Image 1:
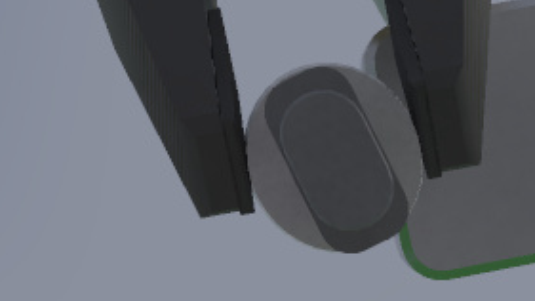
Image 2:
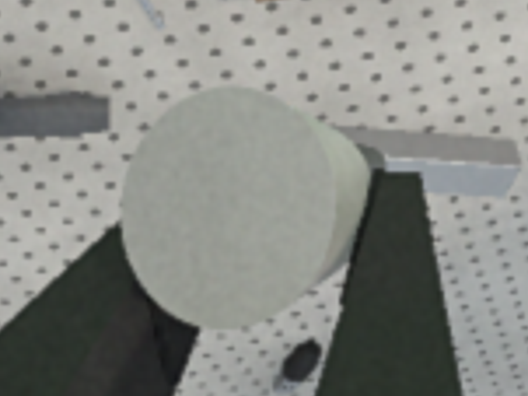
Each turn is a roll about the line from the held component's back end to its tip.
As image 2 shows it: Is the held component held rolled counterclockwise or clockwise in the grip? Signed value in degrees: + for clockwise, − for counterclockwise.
15

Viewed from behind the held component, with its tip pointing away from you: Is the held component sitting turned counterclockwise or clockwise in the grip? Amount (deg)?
clockwise, 15°

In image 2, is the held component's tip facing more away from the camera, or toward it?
away
